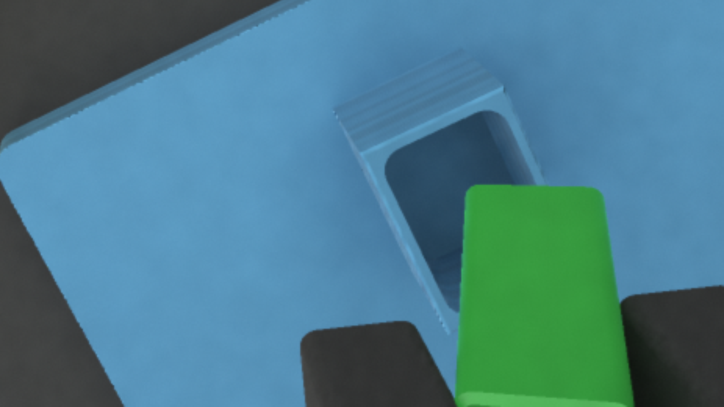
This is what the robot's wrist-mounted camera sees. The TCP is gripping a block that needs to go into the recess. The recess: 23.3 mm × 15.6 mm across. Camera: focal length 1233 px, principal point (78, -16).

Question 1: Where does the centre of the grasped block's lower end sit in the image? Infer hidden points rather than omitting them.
(536, 273)
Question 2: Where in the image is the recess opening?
(476, 214)
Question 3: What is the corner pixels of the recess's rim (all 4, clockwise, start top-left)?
(376, 159), (498, 101), (575, 268), (455, 322)
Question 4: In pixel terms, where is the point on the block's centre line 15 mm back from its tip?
(540, 368)
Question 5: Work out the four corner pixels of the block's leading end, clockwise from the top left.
(472, 186), (596, 189), (599, 358), (480, 351)
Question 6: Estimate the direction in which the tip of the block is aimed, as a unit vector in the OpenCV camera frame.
[0.31, -0.35, 0.89]
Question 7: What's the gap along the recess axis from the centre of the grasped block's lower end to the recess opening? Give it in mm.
24.6 mm
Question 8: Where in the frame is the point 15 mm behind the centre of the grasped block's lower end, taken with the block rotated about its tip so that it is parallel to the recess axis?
(597, 349)
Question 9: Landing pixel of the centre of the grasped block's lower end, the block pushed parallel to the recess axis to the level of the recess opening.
(462, 181)
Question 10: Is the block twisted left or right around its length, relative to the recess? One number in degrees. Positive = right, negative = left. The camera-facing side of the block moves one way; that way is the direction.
19.7
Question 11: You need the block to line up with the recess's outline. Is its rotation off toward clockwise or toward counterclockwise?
It's off toward clockwise.
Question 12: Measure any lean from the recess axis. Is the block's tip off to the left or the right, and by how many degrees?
The right, 17.2°
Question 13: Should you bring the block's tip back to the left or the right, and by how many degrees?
The left, 17.2°
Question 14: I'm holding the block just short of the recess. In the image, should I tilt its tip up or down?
Down
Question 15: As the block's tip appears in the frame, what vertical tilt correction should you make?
Tip tilted down
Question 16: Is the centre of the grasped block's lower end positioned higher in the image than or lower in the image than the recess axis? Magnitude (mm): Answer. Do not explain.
Higher, 4.1 mm
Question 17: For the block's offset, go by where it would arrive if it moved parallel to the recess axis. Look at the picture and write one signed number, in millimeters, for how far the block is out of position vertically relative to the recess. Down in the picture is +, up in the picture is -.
-4.1 mm
